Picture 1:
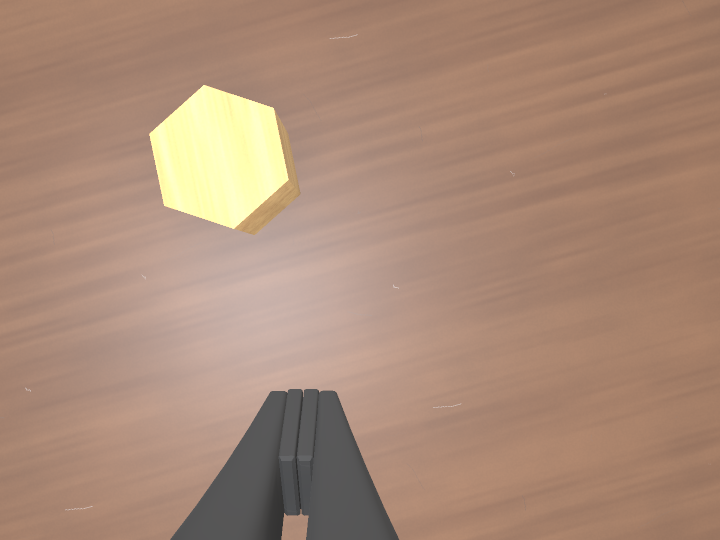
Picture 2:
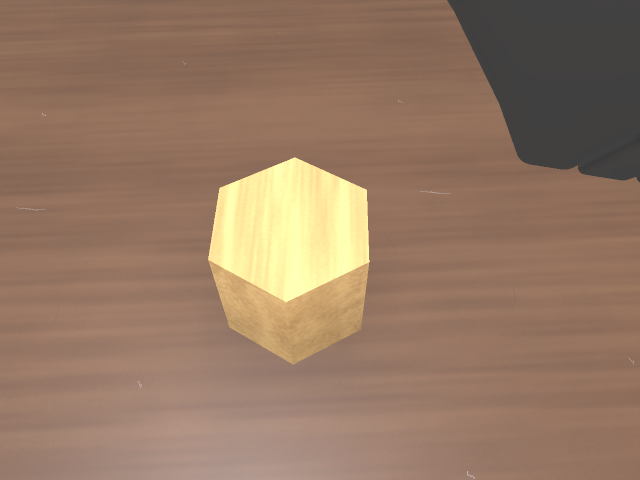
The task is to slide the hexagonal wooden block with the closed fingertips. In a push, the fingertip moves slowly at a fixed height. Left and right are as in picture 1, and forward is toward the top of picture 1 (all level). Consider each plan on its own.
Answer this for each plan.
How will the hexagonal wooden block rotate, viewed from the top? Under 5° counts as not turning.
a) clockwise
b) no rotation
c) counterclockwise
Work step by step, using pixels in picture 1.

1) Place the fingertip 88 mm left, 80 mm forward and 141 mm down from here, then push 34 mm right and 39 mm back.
Center of mass: (231, 166)
Path: (111, 126) to (199, 225)
Looking along the push, its line passes 25 mm right of the center of mass.
Pushing on the right turns it counterclockwise.
Answer: c

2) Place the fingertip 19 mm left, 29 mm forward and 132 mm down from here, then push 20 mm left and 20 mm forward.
Center of mass: (231, 166)
Path: (286, 258) to (232, 204)
Looking along the push, its line passes 10 mm left of the center of mass.
Pushing on the left turns it clockwise.
Answer: a

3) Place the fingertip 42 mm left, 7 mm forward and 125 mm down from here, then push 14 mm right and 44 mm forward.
Center of mass: (231, 166)
Path: (220, 318) to (259, 198)
Looking along the push, its line passes 15 mm right of the center of mass.
Pushing on the right turns it counterclockwise.
Answer: c
